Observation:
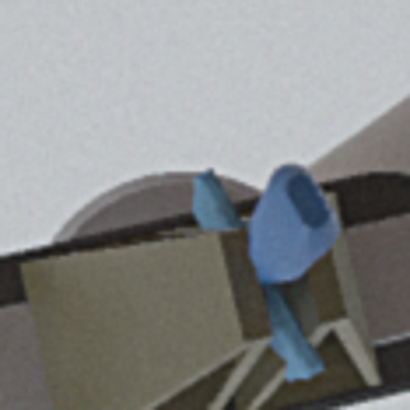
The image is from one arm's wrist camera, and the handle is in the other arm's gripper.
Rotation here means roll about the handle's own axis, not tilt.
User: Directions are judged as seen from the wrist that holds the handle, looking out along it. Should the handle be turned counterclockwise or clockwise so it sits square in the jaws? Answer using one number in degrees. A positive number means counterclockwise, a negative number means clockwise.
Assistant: 16
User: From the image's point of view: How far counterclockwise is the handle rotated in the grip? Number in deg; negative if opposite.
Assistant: 16
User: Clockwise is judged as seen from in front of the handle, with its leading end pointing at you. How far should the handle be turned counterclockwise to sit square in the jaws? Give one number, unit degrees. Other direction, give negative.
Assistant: -16
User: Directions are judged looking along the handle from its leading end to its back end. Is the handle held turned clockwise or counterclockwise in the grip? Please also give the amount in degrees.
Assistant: Counterclockwise, 16°
